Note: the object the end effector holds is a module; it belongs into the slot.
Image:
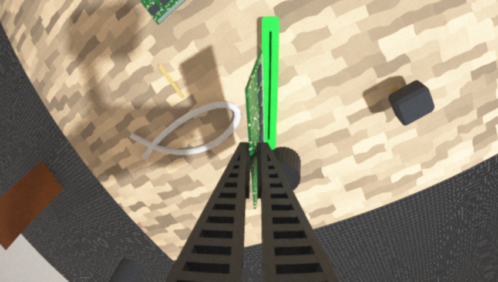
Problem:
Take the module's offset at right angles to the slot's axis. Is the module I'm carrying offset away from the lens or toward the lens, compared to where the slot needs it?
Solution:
It's offset away from the lens.
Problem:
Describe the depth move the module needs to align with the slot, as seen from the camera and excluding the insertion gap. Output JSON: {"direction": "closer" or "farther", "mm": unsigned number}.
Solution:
{"direction": "closer", "mm": 1.7}
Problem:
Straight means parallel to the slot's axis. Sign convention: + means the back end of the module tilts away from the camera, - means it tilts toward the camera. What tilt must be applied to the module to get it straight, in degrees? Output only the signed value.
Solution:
-16
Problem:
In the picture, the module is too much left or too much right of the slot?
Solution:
Too much right
